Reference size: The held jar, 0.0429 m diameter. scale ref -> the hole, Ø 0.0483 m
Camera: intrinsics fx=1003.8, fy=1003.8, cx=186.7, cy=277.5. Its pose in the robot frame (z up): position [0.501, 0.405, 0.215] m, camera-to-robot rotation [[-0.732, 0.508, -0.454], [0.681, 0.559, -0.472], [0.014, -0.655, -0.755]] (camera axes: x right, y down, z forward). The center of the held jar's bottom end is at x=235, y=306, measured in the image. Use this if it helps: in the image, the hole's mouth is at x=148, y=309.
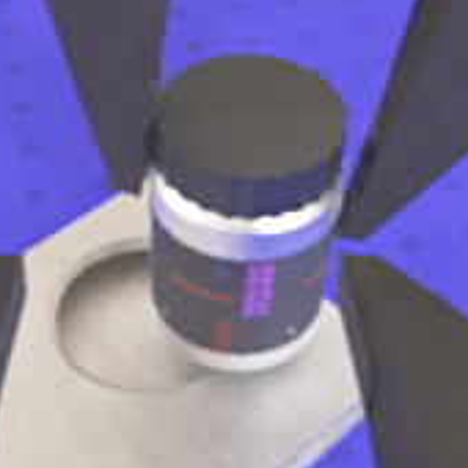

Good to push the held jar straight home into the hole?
Not yet. Move the held jar 22.3 mm left. Then push it straight in.

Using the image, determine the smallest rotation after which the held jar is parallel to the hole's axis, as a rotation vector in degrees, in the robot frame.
[0, 0, 0]

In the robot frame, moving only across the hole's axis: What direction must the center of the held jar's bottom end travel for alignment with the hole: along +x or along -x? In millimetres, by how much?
15.2 mm +x

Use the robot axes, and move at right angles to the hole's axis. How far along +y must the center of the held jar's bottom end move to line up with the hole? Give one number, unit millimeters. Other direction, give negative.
-16.3
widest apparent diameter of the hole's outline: 186 px
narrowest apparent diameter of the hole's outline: 144 px
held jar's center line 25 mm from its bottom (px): x=241, y=239
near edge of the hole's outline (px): x=143, y=386
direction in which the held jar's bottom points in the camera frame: [-0.01, 0.66, 0.76]
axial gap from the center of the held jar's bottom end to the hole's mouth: 3.8 mm
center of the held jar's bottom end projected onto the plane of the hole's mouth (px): x=234, y=315
